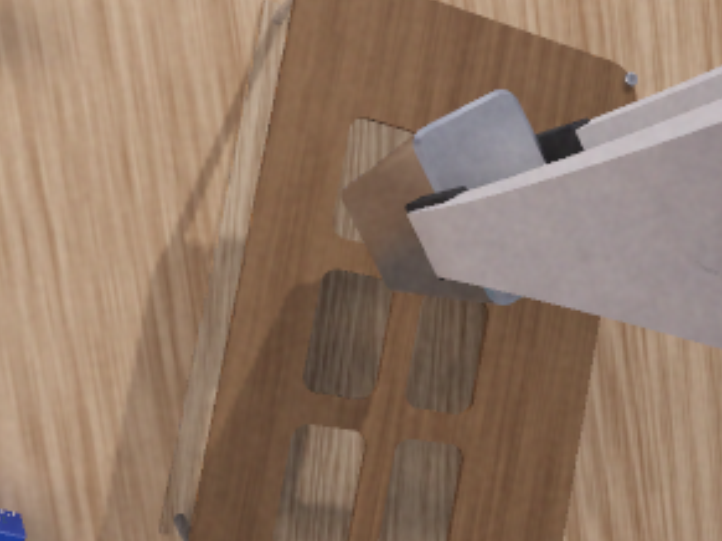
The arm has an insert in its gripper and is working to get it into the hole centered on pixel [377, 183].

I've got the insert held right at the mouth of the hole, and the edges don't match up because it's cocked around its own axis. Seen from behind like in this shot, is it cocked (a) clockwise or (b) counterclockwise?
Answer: b
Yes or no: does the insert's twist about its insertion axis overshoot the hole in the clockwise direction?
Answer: No
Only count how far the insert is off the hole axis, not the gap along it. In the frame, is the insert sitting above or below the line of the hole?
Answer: Below
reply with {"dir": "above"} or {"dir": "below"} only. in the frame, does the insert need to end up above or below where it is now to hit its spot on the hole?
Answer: {"dir": "above"}
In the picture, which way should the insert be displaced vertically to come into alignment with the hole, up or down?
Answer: Up
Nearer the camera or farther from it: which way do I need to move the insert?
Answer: Farther from it.
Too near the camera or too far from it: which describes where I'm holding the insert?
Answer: Too near the camera.
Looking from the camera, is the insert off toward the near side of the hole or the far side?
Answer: Near side
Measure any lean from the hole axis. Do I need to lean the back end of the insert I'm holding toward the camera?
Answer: No.
